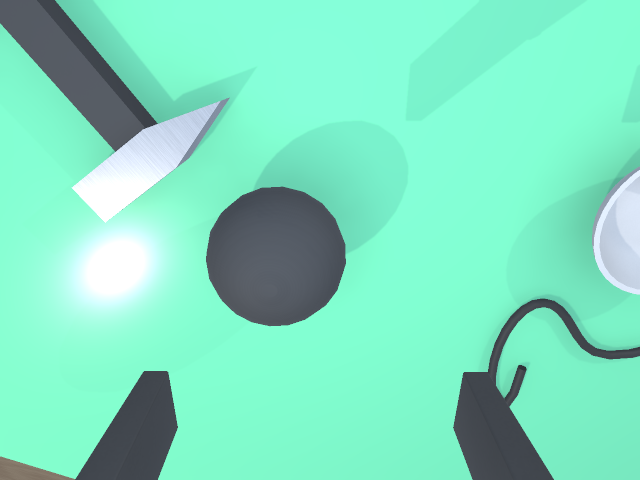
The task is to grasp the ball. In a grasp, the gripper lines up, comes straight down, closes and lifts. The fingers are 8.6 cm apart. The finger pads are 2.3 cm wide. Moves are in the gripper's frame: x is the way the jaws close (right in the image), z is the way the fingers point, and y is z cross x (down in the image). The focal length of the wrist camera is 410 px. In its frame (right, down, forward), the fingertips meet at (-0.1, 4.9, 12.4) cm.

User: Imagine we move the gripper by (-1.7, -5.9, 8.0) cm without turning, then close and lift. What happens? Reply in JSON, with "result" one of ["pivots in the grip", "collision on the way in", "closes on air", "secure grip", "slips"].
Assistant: {"result": "closes on air"}

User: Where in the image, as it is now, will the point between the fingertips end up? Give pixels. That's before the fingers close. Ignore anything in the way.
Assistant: (276, 153)

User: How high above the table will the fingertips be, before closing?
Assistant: 4.5 cm

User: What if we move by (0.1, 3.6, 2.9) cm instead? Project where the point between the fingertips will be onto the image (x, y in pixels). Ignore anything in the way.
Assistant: (317, 416)

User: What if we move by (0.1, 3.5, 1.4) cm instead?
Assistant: (318, 444)
